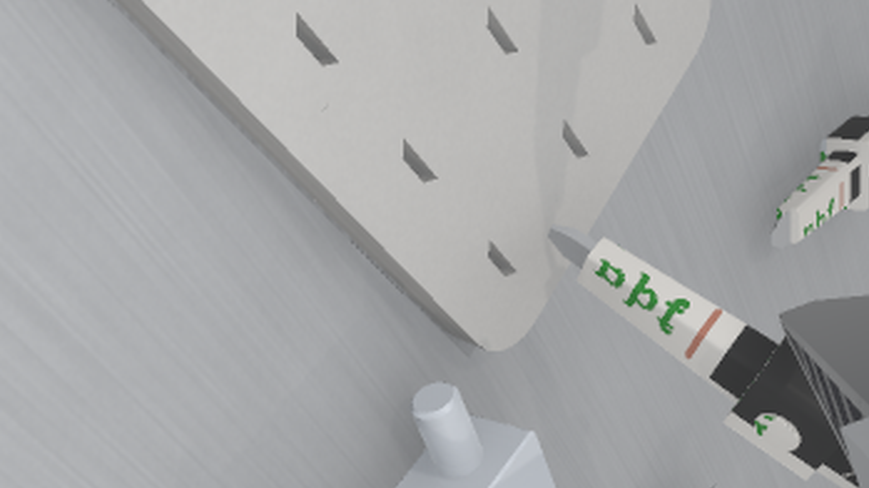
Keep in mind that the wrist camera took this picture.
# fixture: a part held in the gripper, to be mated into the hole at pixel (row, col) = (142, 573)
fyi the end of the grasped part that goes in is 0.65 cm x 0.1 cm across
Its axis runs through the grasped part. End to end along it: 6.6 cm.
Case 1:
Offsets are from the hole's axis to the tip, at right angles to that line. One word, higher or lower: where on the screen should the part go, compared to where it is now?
higher
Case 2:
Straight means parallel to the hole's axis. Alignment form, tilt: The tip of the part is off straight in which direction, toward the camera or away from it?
The tip is off straight by 26° toward the camera.
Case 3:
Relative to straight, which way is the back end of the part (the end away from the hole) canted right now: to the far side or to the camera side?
Far side
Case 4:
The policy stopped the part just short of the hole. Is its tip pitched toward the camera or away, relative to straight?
Its tip is pitched toward the camera.
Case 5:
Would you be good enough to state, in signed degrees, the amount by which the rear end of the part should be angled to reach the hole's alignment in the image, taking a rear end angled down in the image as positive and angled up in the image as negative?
-17°
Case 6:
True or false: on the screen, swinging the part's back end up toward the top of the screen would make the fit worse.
False
